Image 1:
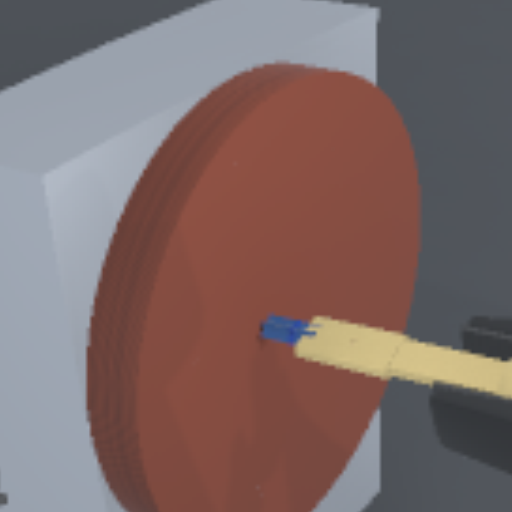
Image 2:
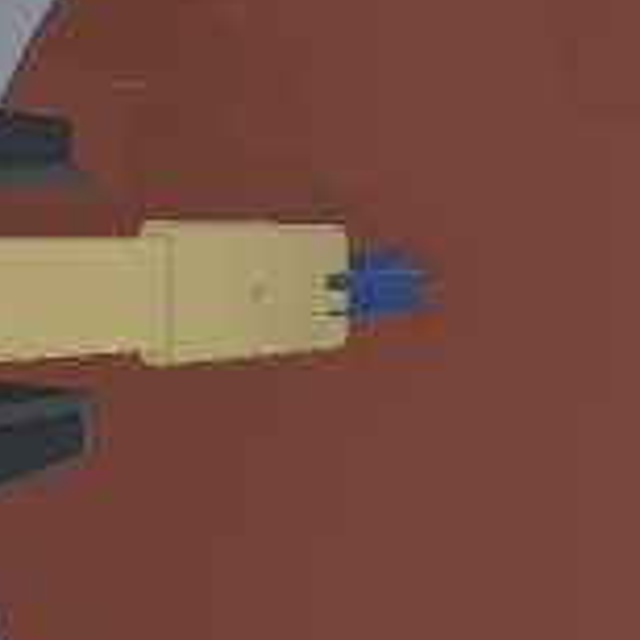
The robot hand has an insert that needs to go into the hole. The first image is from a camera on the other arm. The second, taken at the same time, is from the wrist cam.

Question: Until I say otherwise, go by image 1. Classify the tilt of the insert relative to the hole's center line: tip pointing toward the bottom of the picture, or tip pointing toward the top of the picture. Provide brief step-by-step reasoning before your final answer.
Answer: Tip at x=267, y=327
50 mm back along its center line: x=460, y=371
If it were straight, that would be at x=457, y=386
The difference has a component of 15.0 px toward the top of the picture
At about 4.64 px/mm, that's 15.0 / 4.64 = 3.2 mm
Its tail end leans asin(3.2 / 50) = 4° that way, so its tip points toward the bottom of the picture
Answer: Down
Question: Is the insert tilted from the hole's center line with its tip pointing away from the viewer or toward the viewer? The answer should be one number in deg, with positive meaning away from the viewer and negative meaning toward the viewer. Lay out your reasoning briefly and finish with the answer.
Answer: If it were straight, the insert would be seen about 59° from end-on
It's seen about 58° from end-on
Its tail end leans 59 - 58 = 1° toward the viewer, so its tip points away from the viewer
Answer: 1
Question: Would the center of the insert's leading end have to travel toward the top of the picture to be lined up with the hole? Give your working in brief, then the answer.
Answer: Tip at x=267, y=327, hole at x=264, y=332
Gap along the axis ≈ 1.0 mm
Pushed straight in, it lands at x=263, y=326
Its miss has a component of 5.6 px toward the top of the picture
Scale that way ≈ 4.26 px/mm
Offset = 5.6 / 4.26 = 1.3 mm
Answer: No
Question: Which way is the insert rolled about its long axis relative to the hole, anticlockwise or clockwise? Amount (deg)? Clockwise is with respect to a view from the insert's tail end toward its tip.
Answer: Anticlockwise, 18°
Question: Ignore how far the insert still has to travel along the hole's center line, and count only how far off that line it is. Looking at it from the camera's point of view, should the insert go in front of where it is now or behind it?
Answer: behind
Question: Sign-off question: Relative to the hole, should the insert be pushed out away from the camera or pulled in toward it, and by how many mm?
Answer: Out away from the camera, 1.2 mm
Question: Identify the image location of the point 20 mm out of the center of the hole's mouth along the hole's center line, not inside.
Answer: x=336, y=354
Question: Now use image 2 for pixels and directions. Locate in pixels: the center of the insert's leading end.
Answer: x=401, y=282
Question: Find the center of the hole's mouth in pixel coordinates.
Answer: x=393, y=278
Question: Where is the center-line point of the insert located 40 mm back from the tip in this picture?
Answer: x=110, y=294
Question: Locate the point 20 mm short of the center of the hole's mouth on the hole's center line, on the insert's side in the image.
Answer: x=254, y=273
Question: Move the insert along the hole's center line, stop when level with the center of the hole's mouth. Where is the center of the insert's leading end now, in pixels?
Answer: x=407, y=283
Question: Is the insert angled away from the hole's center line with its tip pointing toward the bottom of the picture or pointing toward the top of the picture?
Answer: Up
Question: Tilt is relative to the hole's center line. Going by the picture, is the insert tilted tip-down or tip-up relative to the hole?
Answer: tip-up
